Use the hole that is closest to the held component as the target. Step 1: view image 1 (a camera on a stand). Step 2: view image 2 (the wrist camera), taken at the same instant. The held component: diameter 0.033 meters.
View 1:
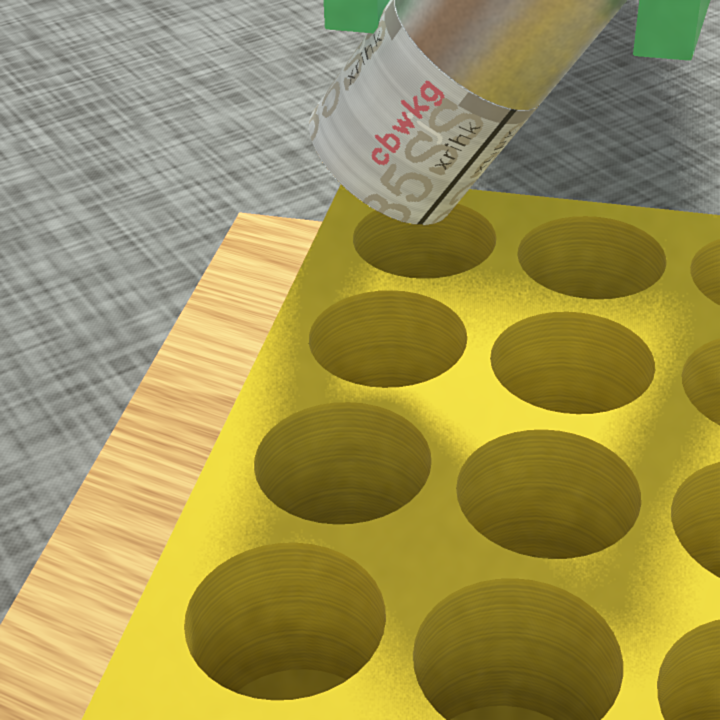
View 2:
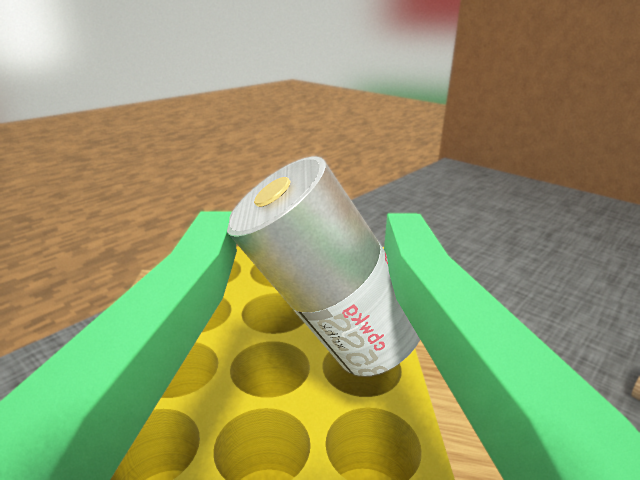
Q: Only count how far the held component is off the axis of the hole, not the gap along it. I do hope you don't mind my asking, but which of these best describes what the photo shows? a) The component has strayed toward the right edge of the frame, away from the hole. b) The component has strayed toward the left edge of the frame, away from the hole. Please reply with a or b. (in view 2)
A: b
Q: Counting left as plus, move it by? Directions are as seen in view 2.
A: -1 mm
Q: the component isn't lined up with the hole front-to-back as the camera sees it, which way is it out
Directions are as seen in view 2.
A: back, away from the camera
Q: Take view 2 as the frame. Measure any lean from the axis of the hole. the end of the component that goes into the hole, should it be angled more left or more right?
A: left
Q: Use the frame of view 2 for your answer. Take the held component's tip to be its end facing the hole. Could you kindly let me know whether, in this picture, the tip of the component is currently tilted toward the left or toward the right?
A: The tip is tilted toward the right.
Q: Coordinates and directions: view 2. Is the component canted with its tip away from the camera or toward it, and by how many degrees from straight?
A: Tip away from the camera, 11°
